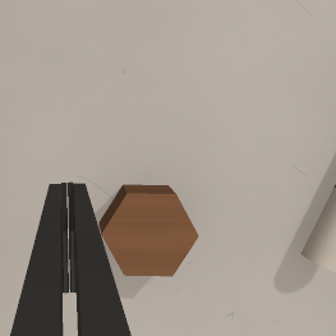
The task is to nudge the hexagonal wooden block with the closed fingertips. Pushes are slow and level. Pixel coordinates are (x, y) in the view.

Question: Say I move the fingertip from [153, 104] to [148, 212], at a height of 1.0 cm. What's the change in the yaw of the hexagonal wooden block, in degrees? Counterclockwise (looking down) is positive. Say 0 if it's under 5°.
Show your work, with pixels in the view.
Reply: In the view, it goes mostly down.
The center of mass is at [147, 229].
The push's line passes through the center of mass.
Pushing down, through the center of mass, slides it with almost no turn.
Answer: 0
